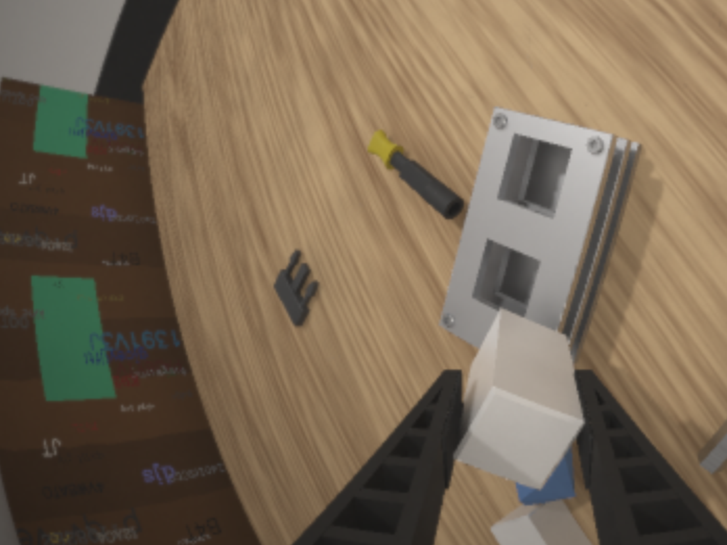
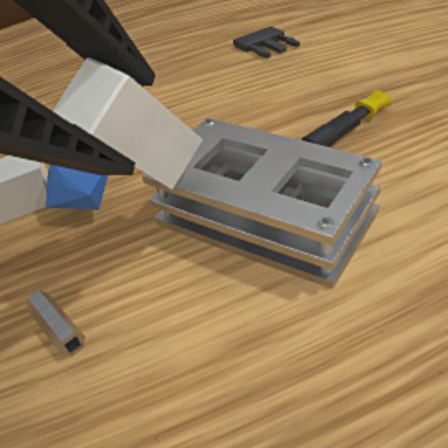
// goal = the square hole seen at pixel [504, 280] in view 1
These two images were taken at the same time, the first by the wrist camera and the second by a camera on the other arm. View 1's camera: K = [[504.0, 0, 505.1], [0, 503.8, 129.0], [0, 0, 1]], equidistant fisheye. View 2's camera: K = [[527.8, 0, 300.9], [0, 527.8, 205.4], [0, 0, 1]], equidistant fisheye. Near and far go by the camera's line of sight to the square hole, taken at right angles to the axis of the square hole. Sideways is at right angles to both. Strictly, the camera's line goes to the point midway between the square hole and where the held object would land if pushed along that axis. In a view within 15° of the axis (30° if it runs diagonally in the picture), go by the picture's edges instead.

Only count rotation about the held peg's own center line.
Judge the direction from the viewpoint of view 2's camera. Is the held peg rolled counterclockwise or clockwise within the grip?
clockwise
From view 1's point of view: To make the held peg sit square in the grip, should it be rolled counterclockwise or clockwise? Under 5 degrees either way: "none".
counterclockwise
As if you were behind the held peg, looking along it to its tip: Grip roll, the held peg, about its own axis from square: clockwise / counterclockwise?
clockwise
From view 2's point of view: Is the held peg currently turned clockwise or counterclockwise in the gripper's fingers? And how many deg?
25 degrees clockwise
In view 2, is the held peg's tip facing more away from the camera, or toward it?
away
